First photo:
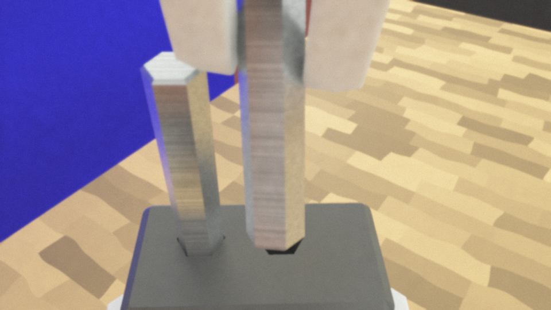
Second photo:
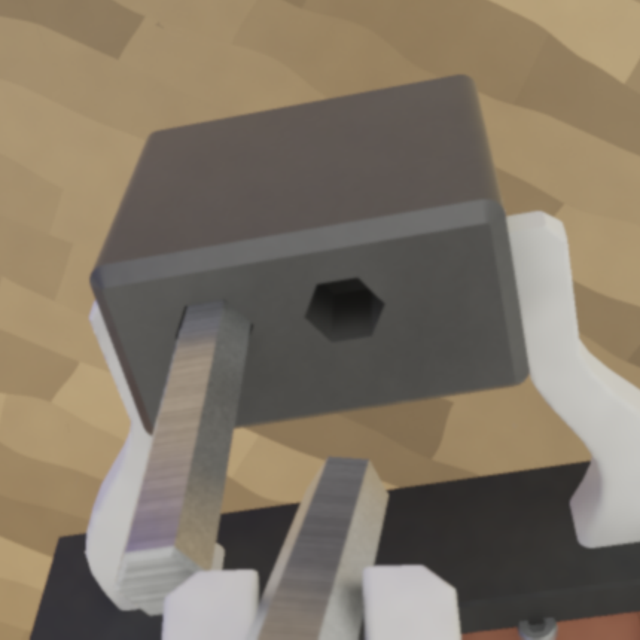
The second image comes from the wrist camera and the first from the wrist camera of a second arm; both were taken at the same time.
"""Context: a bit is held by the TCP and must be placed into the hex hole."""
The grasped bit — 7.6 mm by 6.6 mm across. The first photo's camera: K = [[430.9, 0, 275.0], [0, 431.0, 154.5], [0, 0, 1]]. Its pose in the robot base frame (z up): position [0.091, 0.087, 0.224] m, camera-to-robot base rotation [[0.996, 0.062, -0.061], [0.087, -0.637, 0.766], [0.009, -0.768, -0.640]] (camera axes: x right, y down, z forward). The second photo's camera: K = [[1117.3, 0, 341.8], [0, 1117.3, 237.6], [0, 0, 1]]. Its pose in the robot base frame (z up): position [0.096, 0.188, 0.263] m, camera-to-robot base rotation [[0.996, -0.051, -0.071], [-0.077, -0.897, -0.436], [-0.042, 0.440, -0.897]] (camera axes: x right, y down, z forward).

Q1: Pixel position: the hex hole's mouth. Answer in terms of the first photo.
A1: (280, 236)
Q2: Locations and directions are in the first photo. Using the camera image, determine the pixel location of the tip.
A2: (275, 237)
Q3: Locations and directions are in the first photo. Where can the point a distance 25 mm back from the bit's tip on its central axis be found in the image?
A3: (270, 37)
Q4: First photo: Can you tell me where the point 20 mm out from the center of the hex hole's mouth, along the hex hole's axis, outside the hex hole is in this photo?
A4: (284, 149)
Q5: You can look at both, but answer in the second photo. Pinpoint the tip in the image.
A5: (348, 490)
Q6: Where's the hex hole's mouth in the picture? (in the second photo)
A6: (344, 310)
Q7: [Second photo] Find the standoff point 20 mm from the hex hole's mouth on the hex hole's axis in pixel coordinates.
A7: (340, 442)
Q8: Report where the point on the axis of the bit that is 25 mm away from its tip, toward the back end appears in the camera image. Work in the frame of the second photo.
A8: (307, 620)
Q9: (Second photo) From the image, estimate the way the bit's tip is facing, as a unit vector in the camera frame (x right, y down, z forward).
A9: [0.12, -0.15, 0.98]
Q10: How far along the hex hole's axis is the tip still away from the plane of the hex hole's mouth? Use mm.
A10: 14.3 mm
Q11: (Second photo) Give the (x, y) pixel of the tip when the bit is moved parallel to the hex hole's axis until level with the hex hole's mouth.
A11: (350, 395)
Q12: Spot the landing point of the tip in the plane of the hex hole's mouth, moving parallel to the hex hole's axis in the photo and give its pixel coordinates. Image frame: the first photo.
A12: (273, 293)
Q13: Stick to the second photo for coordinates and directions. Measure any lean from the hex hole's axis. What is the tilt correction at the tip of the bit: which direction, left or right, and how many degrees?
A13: Left, 6.3°
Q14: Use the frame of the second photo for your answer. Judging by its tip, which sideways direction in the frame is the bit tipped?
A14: Right
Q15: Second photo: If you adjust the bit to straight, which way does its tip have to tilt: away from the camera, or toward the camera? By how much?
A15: Toward the camera, 20.9 degrees
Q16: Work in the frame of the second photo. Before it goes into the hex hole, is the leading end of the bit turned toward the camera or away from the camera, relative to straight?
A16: away
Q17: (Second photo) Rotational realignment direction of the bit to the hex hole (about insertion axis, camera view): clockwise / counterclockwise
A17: counterclockwise
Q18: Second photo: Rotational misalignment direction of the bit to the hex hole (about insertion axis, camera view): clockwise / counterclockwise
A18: clockwise
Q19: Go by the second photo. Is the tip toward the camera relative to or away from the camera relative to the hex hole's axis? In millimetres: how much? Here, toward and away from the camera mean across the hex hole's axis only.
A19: Away, 10.4 mm
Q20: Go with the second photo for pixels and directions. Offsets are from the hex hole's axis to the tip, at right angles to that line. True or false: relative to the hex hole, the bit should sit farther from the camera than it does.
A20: False
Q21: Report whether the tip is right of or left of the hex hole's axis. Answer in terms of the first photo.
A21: Left
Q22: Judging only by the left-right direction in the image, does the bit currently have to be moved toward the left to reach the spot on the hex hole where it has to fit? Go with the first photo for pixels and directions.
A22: No
